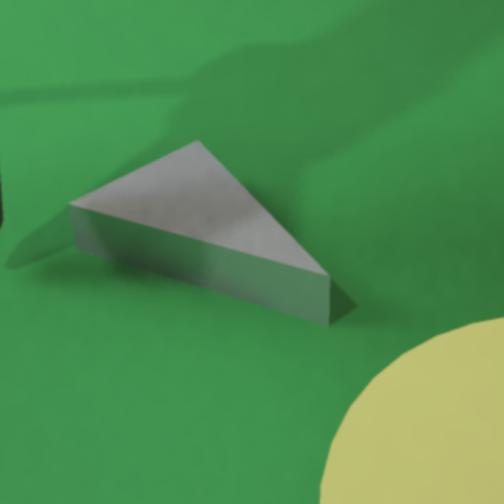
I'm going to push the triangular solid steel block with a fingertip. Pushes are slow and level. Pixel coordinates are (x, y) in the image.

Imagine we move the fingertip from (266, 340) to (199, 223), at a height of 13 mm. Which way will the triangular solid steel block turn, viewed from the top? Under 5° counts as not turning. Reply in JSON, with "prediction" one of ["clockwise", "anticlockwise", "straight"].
{"prediction": "anticlockwise"}
